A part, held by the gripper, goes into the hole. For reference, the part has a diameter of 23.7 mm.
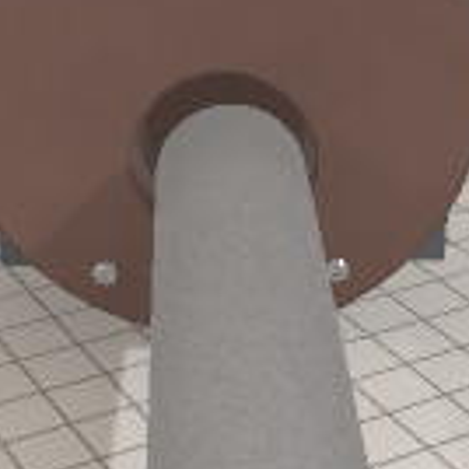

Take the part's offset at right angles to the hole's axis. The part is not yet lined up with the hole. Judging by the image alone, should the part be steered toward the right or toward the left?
Toward the left
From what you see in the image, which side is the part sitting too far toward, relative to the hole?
The right
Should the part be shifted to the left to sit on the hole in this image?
Yes
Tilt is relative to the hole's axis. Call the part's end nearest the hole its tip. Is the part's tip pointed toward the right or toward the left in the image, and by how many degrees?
Toward the left, 2°
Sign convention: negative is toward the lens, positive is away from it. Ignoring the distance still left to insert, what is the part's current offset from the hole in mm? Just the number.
-1.1
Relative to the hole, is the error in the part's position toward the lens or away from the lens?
Toward the lens
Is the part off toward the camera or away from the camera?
toward the camera
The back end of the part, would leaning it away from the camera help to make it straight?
Yes
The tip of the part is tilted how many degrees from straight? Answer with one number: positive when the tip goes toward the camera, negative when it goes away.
-2°
